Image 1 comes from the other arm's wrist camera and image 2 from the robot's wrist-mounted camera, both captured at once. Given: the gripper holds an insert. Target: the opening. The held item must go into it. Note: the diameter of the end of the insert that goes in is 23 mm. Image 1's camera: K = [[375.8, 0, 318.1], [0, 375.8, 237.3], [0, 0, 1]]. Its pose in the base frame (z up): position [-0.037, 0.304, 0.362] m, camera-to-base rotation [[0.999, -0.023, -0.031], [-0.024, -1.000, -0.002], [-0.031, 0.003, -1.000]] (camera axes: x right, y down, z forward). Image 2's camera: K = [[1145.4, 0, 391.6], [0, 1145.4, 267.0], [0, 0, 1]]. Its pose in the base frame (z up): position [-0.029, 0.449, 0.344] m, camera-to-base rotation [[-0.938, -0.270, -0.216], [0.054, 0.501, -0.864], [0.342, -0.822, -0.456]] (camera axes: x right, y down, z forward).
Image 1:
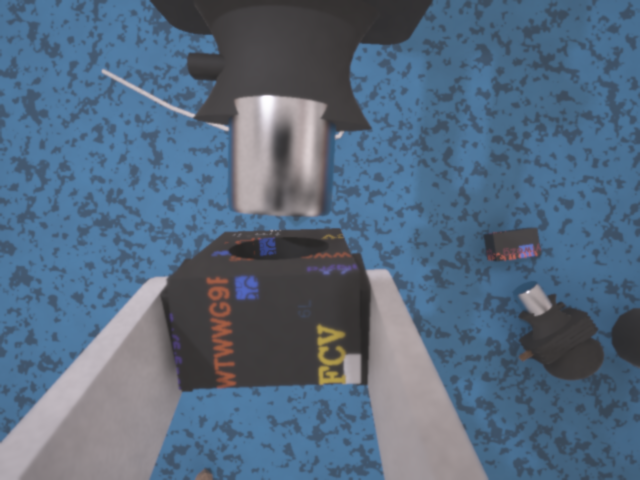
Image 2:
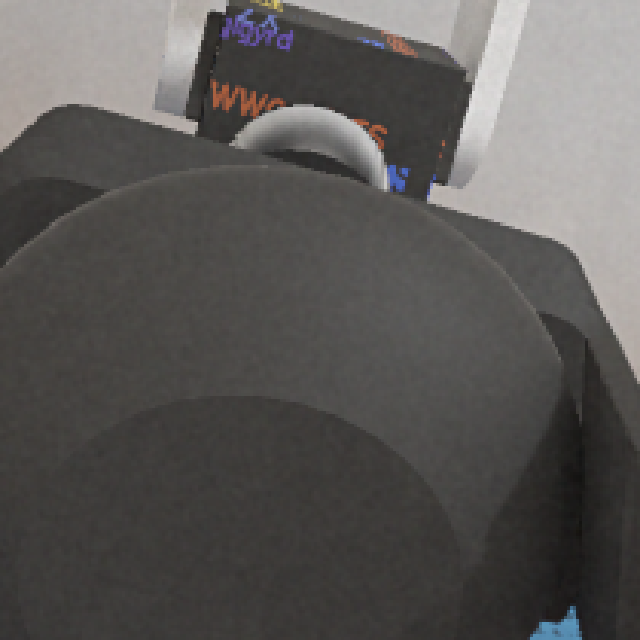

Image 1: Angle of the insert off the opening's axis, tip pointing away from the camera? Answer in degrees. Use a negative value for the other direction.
-3

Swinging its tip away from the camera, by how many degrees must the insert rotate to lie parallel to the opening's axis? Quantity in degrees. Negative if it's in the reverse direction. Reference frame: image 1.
3

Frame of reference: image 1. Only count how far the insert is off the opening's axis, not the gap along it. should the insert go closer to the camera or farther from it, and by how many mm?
farther from the camera, 1.9 mm

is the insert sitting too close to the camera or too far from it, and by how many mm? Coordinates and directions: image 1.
too close to the camera, 1.9 mm

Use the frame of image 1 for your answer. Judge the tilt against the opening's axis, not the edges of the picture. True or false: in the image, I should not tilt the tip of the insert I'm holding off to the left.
True

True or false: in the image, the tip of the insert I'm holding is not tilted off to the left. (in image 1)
False

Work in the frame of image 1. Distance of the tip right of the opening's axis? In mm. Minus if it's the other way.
0.5

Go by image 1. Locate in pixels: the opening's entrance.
[279, 247]

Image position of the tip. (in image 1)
[279, 212]

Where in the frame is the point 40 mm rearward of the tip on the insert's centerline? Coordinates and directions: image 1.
[286, 21]

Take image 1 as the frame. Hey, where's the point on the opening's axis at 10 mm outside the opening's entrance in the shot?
[277, 204]

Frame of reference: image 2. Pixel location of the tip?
[304, 186]

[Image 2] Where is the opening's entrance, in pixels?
[302, 184]

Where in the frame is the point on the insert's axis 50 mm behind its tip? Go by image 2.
[279, 349]

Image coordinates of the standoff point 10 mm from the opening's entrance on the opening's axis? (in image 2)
[305, 203]

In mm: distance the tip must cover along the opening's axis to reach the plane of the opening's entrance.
8.4 mm

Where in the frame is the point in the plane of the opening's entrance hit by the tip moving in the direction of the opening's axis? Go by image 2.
[301, 171]

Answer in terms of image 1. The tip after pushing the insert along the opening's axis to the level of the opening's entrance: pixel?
[281, 248]
